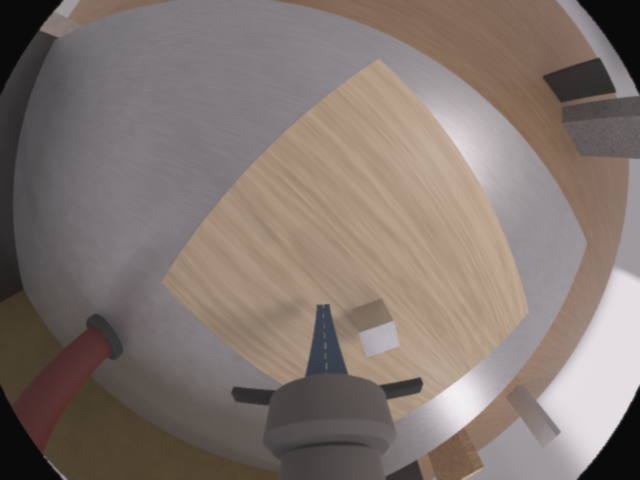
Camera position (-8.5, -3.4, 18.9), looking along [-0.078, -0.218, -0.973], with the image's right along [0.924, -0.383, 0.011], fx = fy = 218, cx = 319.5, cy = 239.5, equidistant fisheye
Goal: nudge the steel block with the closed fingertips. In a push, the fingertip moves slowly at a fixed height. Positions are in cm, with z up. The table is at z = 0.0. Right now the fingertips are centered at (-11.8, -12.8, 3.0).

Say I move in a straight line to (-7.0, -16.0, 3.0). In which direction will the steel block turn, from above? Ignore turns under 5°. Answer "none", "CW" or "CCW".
CW
